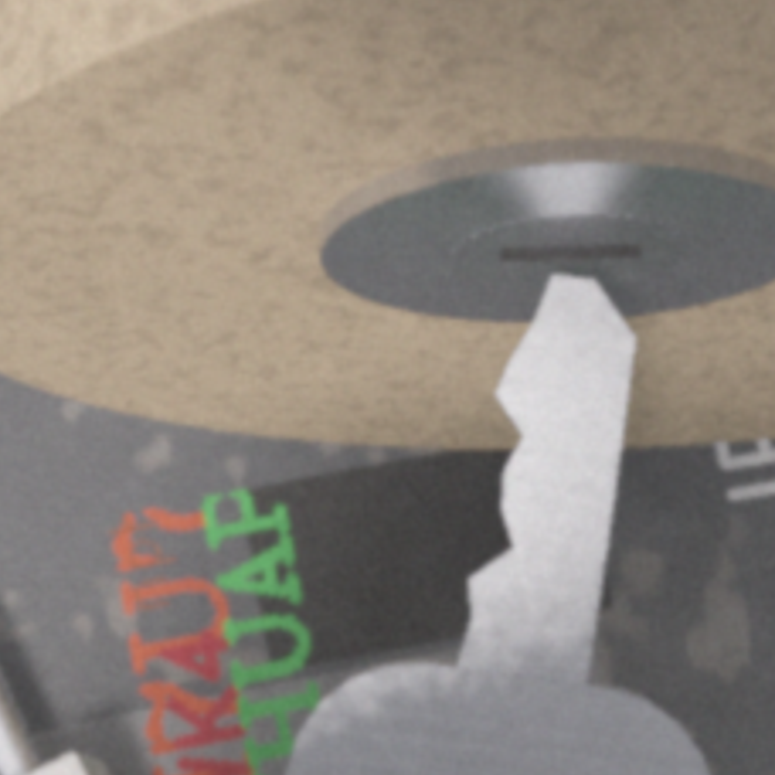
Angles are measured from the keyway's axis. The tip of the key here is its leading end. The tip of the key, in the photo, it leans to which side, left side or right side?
right

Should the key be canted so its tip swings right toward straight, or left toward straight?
Left

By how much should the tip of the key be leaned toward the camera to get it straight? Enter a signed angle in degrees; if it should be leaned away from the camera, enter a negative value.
-10°

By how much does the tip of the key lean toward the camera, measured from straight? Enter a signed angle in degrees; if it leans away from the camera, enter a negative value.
10°
